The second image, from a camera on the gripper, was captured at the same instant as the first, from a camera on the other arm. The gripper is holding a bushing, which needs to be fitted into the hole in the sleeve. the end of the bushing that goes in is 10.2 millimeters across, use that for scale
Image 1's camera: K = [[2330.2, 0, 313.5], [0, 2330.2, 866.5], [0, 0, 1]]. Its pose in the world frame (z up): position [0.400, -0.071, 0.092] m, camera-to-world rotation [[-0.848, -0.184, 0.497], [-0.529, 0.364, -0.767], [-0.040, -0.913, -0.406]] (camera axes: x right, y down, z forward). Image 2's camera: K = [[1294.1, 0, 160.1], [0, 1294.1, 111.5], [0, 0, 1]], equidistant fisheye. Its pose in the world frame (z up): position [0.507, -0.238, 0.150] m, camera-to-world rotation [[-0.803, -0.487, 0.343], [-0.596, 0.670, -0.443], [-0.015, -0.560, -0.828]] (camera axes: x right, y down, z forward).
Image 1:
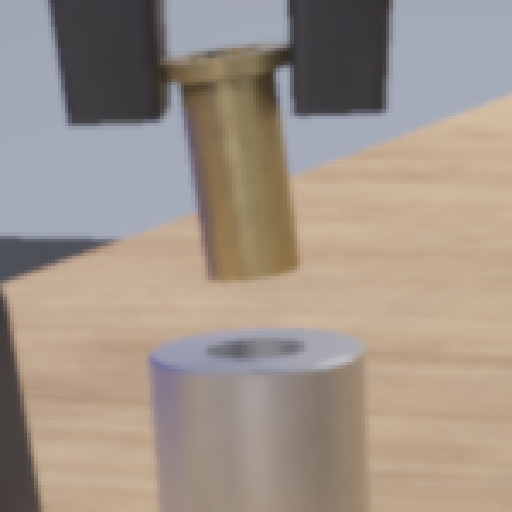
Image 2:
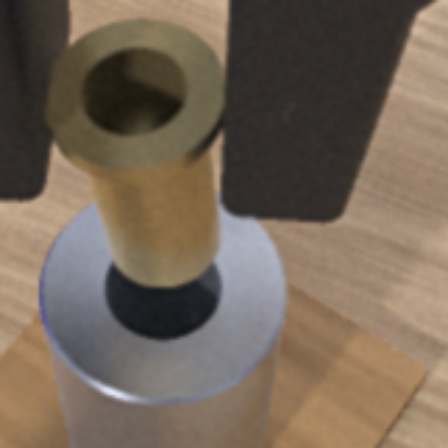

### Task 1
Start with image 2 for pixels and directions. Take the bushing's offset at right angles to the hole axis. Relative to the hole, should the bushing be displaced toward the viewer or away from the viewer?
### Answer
Toward the viewer

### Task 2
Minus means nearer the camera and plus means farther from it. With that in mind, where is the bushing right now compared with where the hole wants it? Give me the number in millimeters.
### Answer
+1.1 mm

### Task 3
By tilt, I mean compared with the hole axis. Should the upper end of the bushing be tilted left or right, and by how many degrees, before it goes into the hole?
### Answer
Right, 5.1 degrees

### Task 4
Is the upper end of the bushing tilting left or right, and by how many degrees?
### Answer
Left, 5.1 degrees

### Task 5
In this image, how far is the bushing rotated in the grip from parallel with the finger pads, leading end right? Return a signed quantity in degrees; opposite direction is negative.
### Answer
5.2
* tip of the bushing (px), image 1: (254, 271)
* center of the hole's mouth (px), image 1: (256, 348)
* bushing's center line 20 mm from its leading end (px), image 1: (227, 76)
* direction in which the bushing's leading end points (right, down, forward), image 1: [0.13, 0.91, 0.40]
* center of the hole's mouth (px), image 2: (163, 286)
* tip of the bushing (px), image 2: (164, 236)
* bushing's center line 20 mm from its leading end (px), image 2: (137, 108)
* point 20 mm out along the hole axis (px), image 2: (159, 176)
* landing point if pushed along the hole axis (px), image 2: (165, 276)
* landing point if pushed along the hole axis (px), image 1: (257, 346)

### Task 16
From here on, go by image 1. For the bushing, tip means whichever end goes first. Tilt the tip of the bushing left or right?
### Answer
Left

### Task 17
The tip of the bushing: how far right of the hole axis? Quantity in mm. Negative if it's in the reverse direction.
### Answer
0.2

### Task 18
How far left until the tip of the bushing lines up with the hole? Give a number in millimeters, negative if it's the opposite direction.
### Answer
0.2
